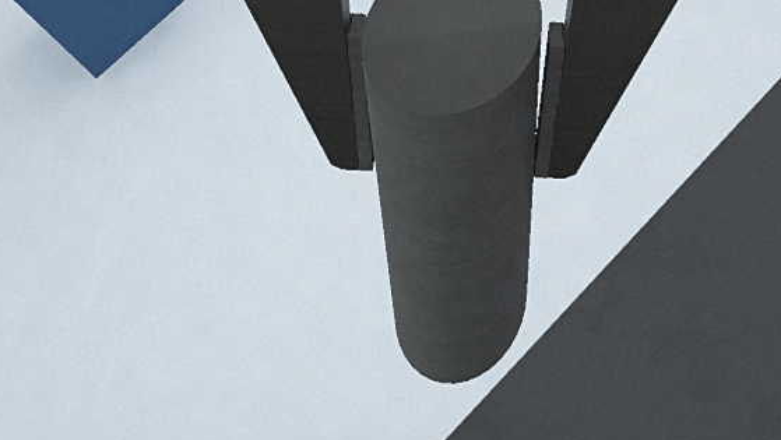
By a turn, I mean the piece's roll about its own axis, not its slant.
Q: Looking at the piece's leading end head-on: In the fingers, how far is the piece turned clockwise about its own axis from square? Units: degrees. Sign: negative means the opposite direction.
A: -8
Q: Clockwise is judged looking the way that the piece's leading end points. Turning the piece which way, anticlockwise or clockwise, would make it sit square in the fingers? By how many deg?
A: Anticlockwise, 8°
